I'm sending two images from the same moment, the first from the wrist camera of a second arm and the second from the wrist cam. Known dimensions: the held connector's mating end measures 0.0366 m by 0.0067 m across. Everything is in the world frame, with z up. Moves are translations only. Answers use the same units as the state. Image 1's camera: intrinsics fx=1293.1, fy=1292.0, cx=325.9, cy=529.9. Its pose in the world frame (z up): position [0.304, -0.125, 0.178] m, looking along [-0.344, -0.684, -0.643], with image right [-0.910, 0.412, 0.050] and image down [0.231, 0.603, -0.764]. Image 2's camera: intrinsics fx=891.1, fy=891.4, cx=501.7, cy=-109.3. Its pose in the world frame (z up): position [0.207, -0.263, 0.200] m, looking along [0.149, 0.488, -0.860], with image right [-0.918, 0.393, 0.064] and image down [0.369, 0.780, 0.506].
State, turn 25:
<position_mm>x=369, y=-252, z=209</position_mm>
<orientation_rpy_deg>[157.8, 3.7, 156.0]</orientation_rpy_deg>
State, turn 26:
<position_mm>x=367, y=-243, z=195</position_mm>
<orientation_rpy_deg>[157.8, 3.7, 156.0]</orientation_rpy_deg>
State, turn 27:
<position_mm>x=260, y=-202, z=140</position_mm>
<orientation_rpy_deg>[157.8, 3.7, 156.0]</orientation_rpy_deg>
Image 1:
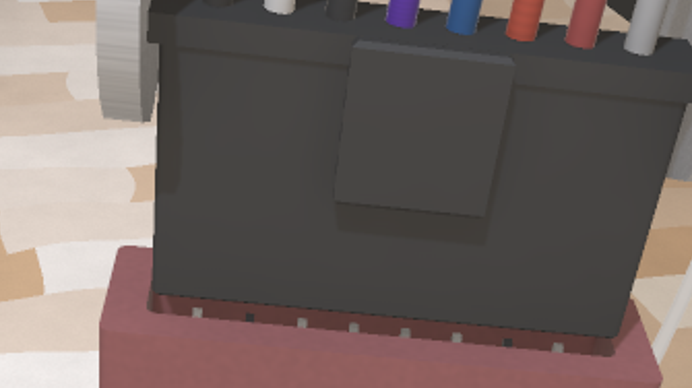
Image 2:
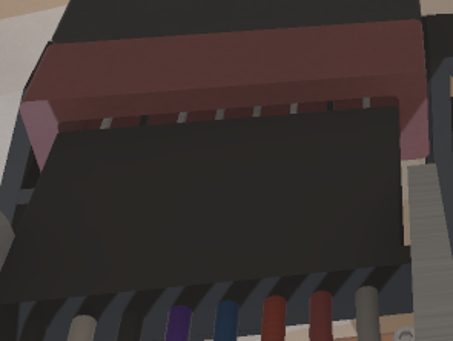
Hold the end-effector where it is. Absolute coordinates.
x=260, y=-202, z=140

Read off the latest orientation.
[157.8, 3.7, 156.0]

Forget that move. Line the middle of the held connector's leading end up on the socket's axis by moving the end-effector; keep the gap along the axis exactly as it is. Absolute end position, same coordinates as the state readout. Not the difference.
x=260, y=-202, z=140
